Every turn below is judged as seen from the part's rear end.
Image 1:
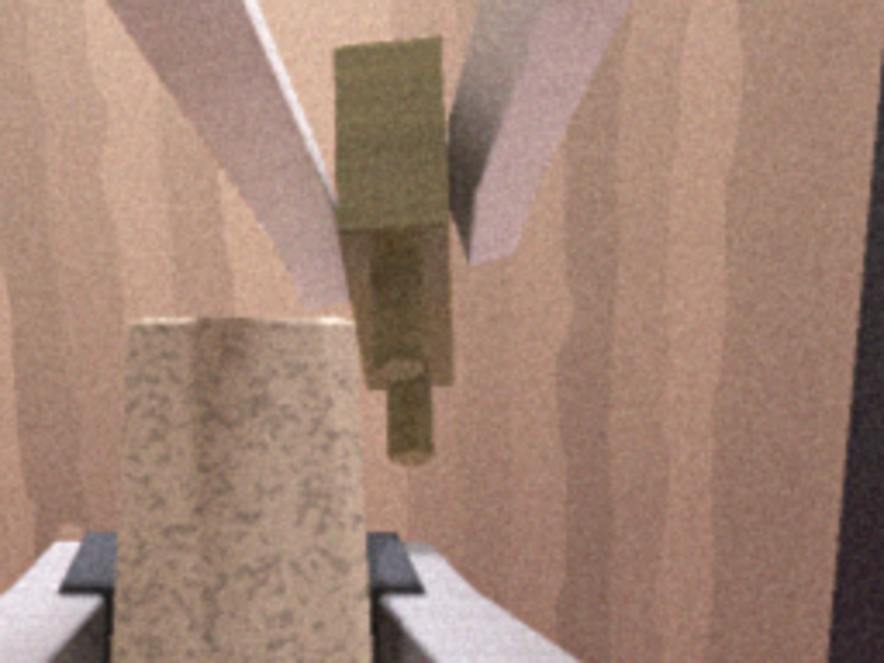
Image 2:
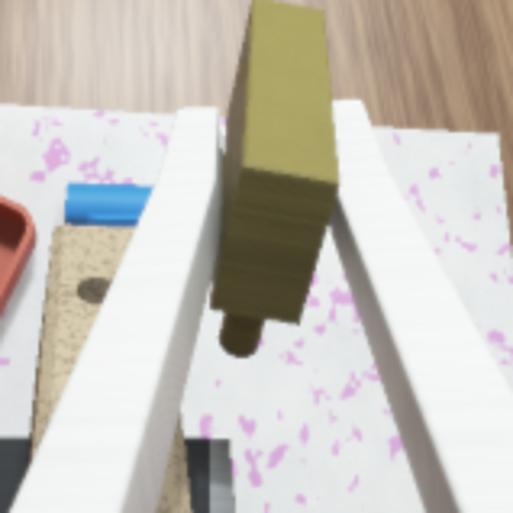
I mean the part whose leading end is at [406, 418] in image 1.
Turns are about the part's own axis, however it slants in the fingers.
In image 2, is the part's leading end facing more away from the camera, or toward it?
away

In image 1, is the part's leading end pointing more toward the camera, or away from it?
toward

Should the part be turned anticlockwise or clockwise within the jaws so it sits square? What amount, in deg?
anticlockwise, 2°
